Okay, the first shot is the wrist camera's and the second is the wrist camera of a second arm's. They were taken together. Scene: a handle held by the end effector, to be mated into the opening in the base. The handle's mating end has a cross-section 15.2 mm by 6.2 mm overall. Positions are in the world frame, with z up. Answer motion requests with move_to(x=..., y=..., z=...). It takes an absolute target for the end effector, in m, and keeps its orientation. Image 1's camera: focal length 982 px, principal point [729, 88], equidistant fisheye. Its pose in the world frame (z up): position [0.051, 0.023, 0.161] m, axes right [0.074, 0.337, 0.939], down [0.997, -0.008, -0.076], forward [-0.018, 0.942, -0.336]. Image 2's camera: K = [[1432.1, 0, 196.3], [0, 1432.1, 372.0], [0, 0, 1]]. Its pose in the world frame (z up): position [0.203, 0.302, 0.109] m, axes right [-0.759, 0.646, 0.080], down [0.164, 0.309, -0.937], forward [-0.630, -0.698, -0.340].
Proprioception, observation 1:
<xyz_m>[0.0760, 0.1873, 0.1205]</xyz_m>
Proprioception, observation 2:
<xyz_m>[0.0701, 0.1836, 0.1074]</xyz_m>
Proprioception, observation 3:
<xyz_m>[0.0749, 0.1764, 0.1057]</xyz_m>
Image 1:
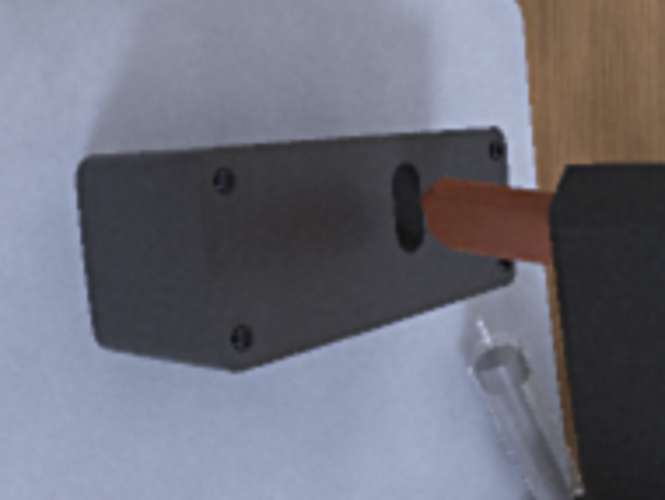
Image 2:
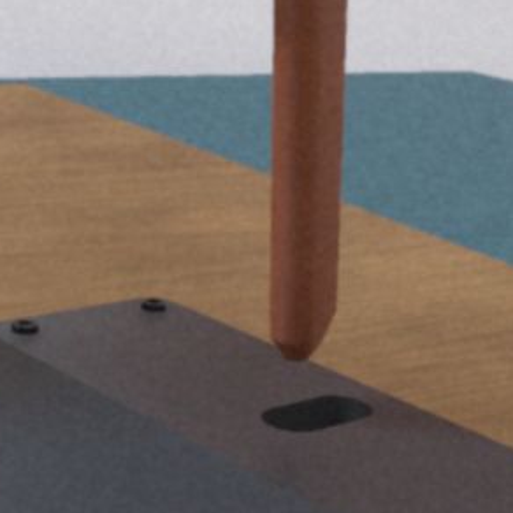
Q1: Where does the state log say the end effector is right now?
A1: [0.0749, 0.1764, 0.1057]

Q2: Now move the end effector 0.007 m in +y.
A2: move_to(x=0.0749, y=0.1834, z=0.1057)

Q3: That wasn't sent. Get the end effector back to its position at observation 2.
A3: move_to(x=0.0701, y=0.1836, z=0.1074)

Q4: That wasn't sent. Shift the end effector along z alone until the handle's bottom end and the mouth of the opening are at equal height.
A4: move_to(x=0.0749, y=0.1764, z=0.0972)
